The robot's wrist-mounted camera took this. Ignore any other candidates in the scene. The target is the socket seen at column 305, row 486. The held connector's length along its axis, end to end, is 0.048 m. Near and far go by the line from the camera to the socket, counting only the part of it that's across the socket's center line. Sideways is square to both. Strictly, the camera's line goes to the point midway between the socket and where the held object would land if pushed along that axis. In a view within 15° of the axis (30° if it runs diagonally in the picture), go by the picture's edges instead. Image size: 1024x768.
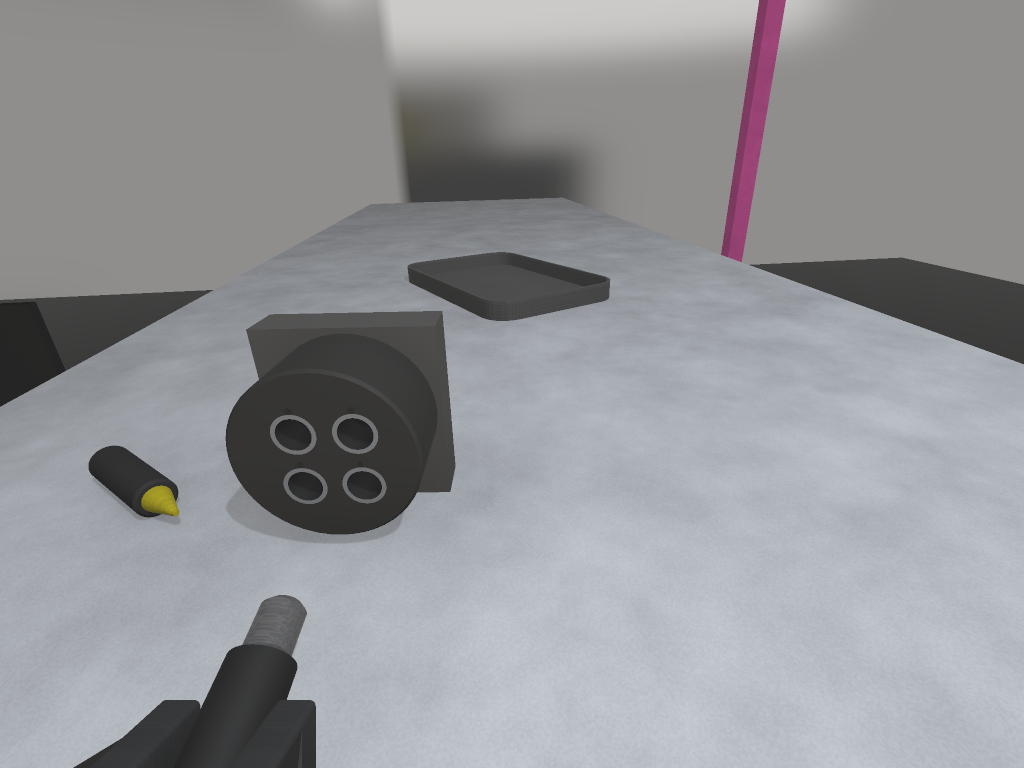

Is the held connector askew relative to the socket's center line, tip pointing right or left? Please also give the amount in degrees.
5 degrees left

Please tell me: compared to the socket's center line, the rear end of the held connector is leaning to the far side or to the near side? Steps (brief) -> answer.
If it were straight, the held connector would be seen about 53° from end-on
It's seen about 61° from end-on
Its rear end leans 61 - 53 = 8° to the far side, so its tip points to the near side
Final answer: Far side

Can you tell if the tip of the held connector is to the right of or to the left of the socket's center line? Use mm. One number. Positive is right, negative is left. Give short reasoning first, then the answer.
Tip at (286, 604), socket at (305, 486)
Gap along the axis ≈ 44.7 mm
Pushed straight in, it lands at (344, 491)
Its miss has a component of 36.3 px right
Scale that way ≈ 3.15 px/mm
Offset = 36.3 / 3.15 = 11.5 mm
Final answer: 11.5
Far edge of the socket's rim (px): (299, 498)
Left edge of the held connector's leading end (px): (270, 599)
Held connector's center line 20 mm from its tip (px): (250, 691)
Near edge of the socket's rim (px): (312, 474)
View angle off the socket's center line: 42 degrees
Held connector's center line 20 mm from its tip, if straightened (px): (245, 683)
